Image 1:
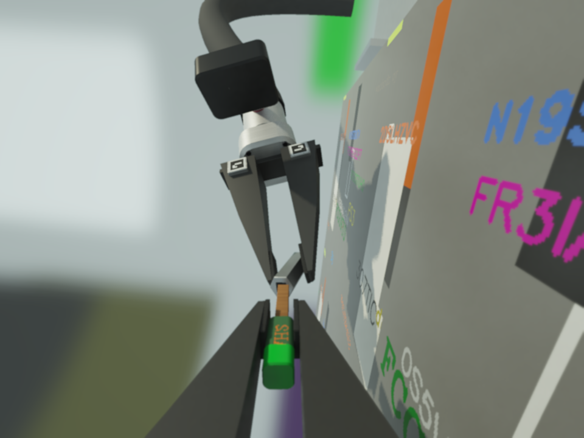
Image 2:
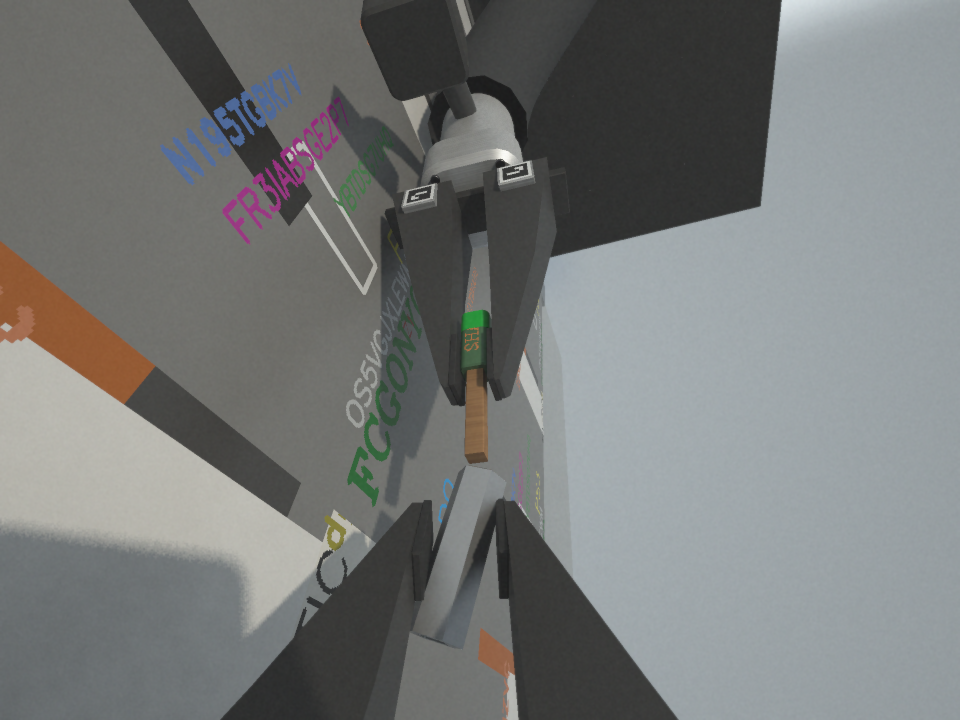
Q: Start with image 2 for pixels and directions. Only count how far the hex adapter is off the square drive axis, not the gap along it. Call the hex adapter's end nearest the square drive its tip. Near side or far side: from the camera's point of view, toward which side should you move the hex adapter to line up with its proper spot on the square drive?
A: Near side
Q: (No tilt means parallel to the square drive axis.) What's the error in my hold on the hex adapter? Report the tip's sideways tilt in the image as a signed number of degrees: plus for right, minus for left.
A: 16.0°
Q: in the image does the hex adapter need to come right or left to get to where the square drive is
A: left
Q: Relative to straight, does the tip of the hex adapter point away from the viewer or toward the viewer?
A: toward
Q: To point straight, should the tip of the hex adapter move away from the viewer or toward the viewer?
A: away
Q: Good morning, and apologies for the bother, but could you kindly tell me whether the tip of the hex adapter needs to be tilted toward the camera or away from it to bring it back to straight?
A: Away
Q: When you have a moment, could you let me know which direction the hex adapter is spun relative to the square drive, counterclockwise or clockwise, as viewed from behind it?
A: Clockwise
